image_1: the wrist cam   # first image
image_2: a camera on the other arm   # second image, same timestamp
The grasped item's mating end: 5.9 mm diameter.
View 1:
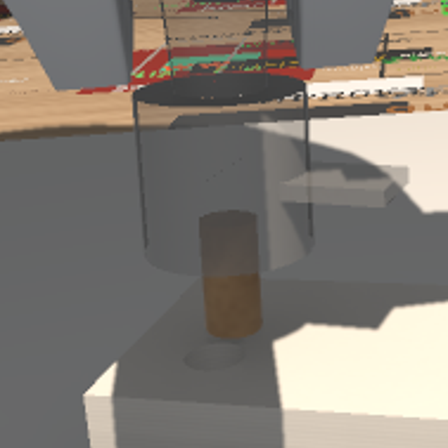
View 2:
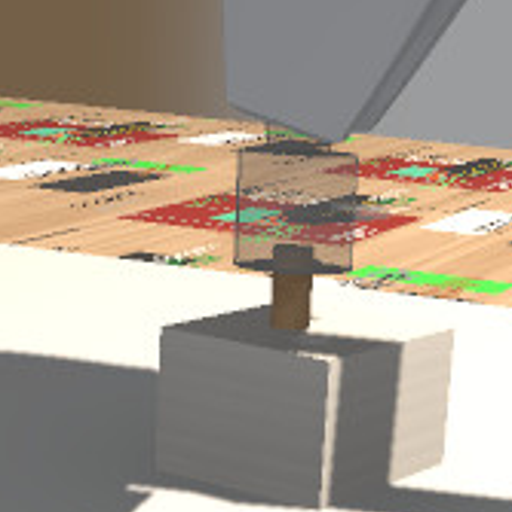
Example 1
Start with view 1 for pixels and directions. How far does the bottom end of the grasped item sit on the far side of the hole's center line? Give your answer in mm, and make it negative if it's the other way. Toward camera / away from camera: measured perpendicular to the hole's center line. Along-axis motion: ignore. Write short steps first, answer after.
View 1: lower end at (234, 327), hole at (215, 356)
View 2: lower end at (289, 326), hole at (312, 340)
Let g be the gap along the axis, d the offset away from view 1's camera, and s the offset to the right in view 1
s ≈ 2.3 mm
In view 1 it looks 2.7 mm out along the axis: 0.91 g + 0.42 d = 2.7
In view 2 it looks -3.4 mm across the axis (right is positive): -0.99 d + 0.16 s = -3.4
Solving: g = 1.2 mm, d = 3.8 mm
Answer: 3.8

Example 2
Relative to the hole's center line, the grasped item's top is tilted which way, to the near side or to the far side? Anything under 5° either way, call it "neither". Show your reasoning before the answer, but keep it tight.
Lower end at (234, 327)
30 mm back along its center line: (217, 43)
If it were straight, that would be at (203, 45)
The difference has a component of 0.9 px to the far side
At about 1.75 px/mm, that's 0.9 / 1.75 = 0.5 mm
Its top leans asin(0.5 / 30) = 1° that way, so its lower end points to the near side
Answer: neither

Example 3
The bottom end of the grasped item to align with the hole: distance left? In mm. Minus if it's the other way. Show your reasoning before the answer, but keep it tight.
Lower end at (234, 327), hole at (215, 356)
Gap along the axis ≈ 1.2 mm
Pushed straight in, it lands at (235, 338)
Its miss has a component of 22.2 px right
Scale that way ≈ 9.83 px/mm
Offset = 22.2 / 9.83 = 2.3 mm
Answer: 2.3
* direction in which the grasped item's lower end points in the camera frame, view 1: [0.04, 0.98, 0.21]
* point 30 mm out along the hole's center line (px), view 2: (325, 131)
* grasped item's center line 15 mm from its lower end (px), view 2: (294, 224)
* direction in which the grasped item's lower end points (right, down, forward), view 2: [-0.06, 0.96, 0.28]
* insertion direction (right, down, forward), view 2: [-0.07, 0.94, 0.33]
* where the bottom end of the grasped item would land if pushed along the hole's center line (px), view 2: (289, 334)
